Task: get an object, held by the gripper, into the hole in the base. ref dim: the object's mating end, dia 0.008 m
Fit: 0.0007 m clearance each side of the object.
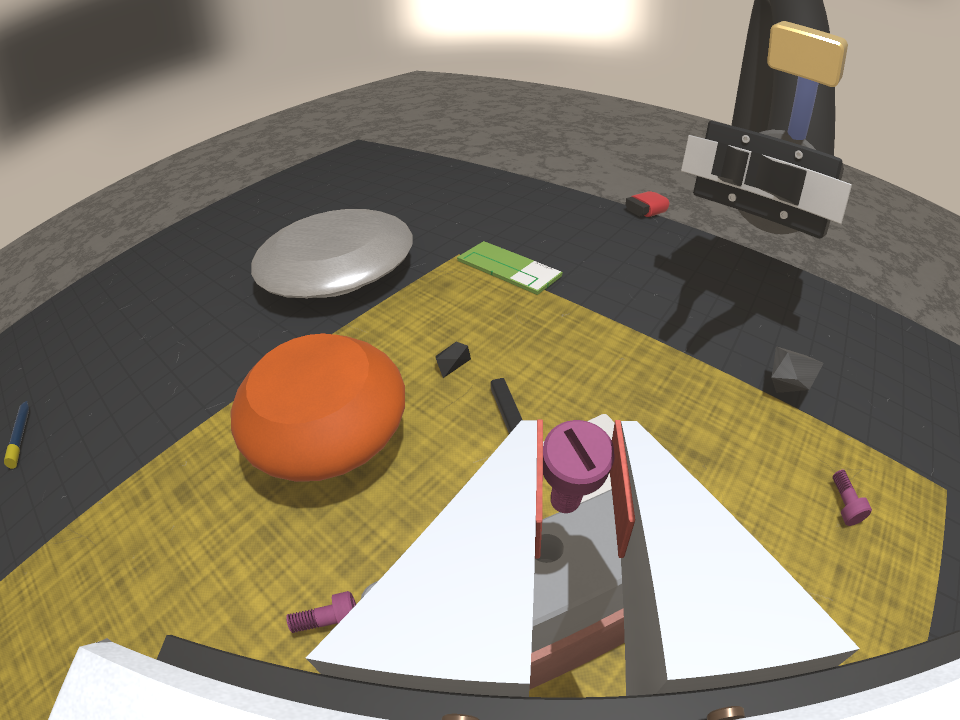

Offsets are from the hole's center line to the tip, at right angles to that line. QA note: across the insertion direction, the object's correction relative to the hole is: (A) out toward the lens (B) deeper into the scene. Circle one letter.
A
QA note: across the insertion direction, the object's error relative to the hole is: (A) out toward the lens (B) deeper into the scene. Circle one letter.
B
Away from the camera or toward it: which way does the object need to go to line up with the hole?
toward
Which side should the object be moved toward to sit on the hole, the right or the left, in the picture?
left
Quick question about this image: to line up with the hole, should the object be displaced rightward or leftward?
It should be displaced leftward.
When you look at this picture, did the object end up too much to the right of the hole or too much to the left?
right
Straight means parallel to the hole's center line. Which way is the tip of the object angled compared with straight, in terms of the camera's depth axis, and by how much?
Away from the camera, 14°
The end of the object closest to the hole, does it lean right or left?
It leans left.
